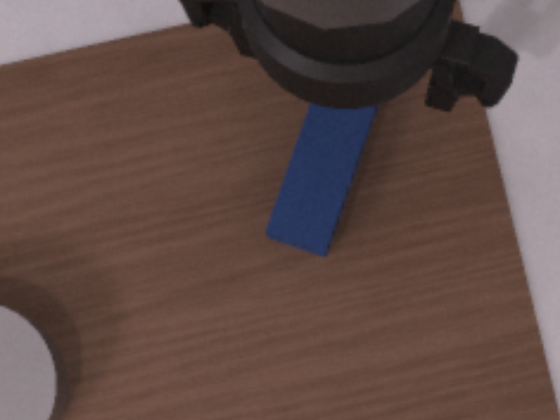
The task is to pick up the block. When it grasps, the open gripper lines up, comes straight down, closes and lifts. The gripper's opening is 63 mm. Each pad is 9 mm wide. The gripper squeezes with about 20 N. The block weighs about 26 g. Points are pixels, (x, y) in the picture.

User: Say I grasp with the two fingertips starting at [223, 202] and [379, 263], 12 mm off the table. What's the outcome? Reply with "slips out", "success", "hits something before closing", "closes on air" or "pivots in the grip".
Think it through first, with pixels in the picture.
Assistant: Way in: clear.
The fingers overlap it by 6 mm from their tips.
Width at the pads: 23 mm
Once gripped, the pads press on it head-on.
Weight: about 26 g
Center of mass: [326, 158], 31 mm horizontally from the middle of where it's gripped
The pads can hold that.
Answer: success
